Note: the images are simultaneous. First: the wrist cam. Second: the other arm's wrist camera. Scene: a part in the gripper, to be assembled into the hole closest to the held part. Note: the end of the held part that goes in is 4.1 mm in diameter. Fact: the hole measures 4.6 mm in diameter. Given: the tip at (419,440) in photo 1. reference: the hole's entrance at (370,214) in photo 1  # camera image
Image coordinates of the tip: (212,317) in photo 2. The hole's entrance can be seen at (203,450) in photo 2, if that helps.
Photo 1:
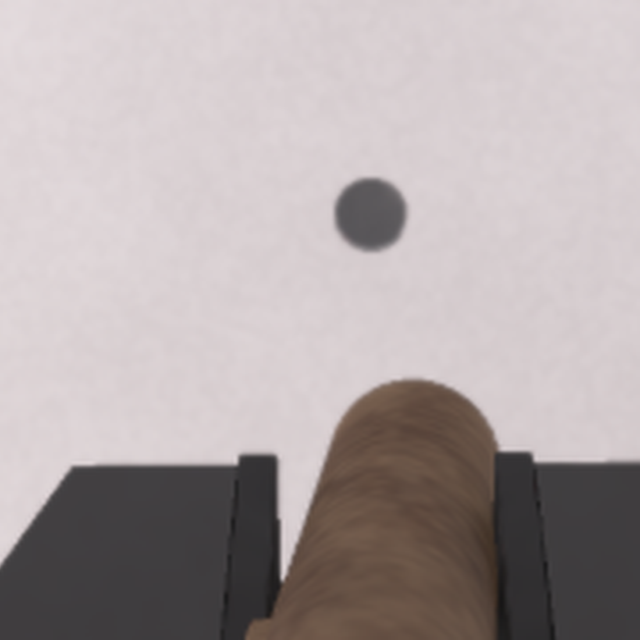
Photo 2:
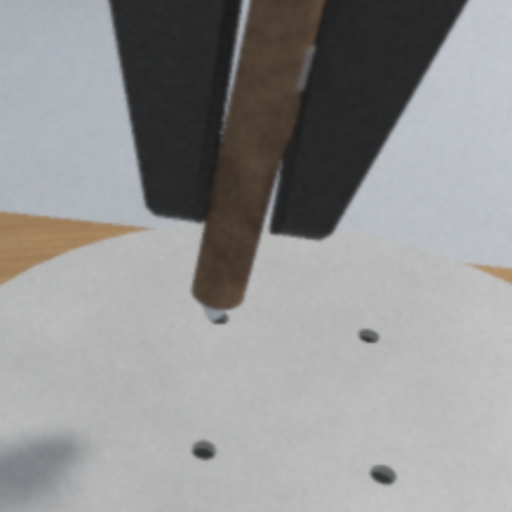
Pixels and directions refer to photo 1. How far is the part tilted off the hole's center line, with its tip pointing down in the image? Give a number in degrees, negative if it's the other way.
0

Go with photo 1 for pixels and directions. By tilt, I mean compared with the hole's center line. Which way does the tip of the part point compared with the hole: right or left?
Right

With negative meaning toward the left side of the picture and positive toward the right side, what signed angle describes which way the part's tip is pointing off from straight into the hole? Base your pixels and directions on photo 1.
+4°

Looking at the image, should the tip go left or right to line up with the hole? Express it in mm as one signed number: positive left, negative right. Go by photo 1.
3

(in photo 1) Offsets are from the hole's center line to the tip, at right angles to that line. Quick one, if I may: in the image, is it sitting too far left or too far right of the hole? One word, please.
right

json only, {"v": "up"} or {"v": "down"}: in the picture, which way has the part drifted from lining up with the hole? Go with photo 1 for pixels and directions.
{"v": "down"}

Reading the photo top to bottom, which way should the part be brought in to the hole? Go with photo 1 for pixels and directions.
Toward the top
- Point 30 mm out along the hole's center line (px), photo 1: (368,312)
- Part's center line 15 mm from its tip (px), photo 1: (402,531)
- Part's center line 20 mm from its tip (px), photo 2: (237,208)
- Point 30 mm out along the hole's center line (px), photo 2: (225,319)
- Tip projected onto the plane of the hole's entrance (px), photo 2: (197,417)
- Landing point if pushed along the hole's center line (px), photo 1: (412,339)

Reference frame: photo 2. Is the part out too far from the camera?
Yes

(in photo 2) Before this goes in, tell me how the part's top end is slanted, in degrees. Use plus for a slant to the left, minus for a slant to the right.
-4°
